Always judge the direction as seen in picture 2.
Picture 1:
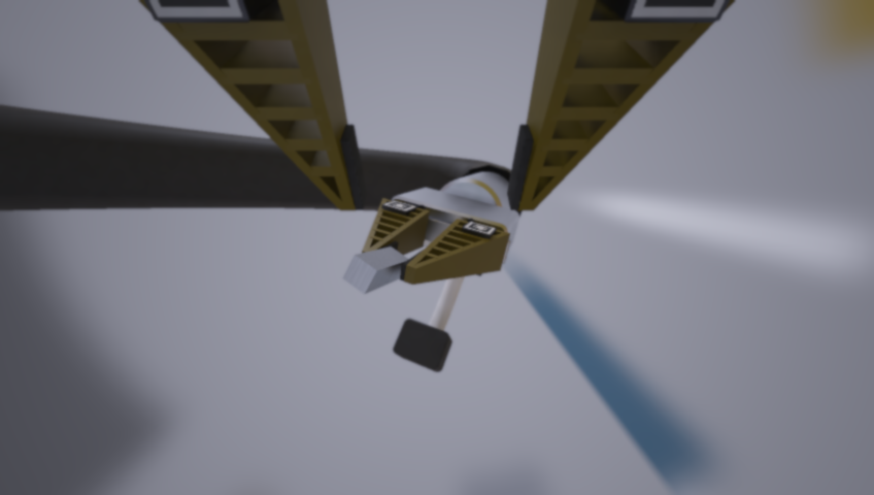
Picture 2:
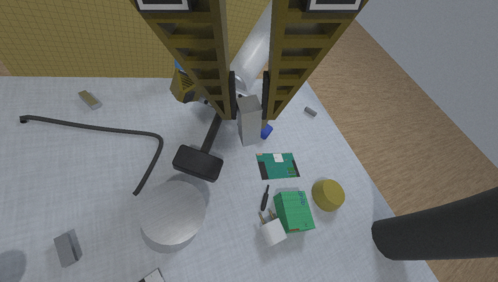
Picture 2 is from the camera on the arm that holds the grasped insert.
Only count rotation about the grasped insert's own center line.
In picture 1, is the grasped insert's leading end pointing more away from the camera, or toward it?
toward
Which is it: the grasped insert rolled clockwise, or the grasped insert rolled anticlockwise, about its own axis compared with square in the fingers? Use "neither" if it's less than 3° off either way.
anticlockwise
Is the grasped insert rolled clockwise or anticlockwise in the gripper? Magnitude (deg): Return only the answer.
16.2° anticlockwise
